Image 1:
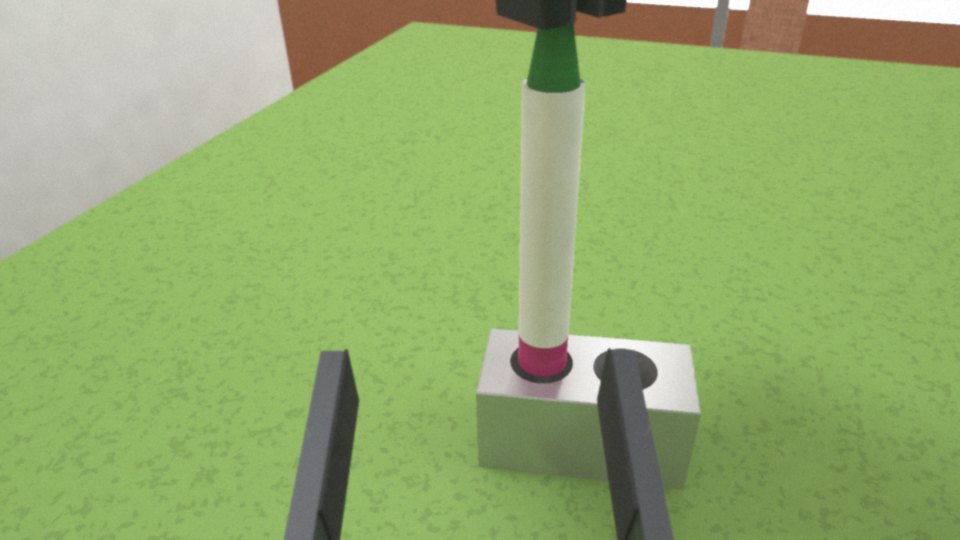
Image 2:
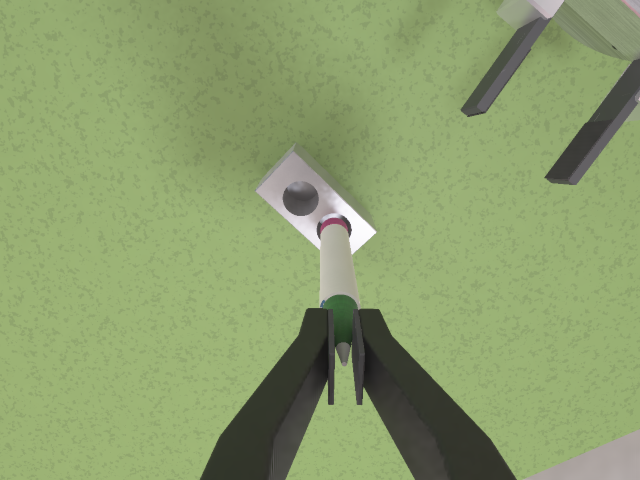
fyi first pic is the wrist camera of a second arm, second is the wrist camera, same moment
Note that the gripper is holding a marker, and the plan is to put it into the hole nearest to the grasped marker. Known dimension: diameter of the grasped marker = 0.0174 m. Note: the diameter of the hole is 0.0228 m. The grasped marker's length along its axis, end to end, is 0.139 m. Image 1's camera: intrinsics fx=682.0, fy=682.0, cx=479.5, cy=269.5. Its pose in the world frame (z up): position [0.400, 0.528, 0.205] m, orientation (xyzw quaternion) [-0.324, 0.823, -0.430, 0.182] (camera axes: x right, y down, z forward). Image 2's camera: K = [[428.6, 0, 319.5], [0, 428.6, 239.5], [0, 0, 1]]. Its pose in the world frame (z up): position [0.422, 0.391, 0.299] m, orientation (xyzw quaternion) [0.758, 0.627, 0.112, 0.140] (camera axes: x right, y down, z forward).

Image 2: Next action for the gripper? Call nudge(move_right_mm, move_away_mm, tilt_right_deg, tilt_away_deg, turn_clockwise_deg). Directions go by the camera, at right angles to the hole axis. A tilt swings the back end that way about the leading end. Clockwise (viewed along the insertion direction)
nudge(0.1, 0.2, 0, 0, 0)
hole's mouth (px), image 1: (541, 361)
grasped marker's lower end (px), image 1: (542, 361)
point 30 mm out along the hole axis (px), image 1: (544, 294)
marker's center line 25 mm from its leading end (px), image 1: (544, 306)
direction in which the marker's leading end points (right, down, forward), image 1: [0.02, 0.82, 0.56]
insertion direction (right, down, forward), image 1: [0.02, 0.83, 0.56]
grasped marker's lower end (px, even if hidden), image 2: (333, 229)
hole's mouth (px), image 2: (334, 230)
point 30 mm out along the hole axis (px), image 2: (335, 247)
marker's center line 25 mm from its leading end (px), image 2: (335, 243)
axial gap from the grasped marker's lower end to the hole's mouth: 0.0 cm
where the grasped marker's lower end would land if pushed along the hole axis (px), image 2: (333, 229)
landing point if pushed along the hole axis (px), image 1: (542, 361)
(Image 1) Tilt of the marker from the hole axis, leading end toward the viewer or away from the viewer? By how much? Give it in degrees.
0°
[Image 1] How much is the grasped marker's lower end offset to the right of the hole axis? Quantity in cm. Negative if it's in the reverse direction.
0.0
